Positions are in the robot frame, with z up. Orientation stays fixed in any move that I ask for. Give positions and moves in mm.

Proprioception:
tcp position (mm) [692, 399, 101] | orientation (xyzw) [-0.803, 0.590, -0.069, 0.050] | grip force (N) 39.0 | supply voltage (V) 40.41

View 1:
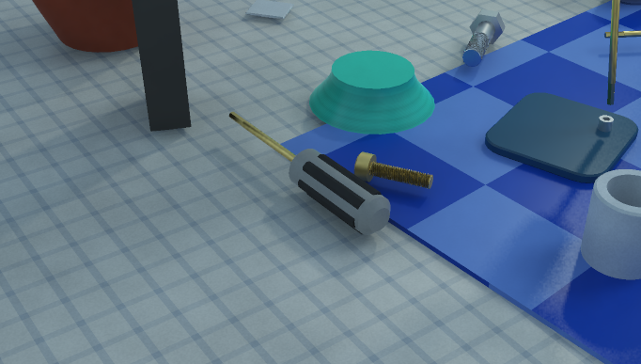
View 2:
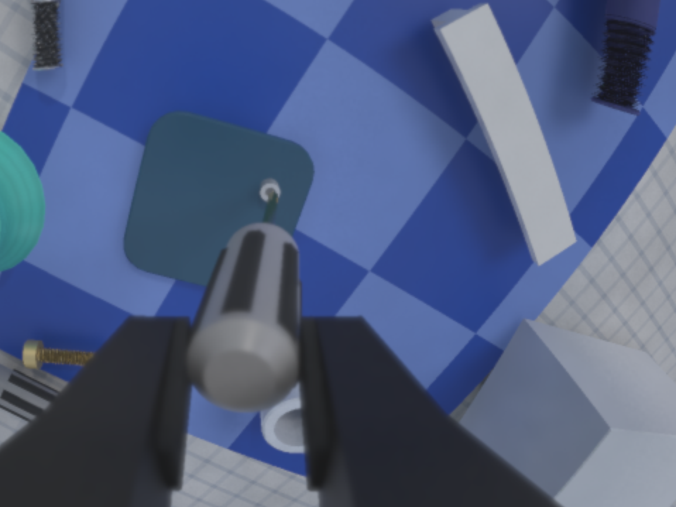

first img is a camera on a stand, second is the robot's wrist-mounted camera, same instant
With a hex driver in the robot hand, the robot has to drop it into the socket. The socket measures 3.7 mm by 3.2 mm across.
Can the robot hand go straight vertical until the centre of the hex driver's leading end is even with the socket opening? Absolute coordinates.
[692, 399, 94]
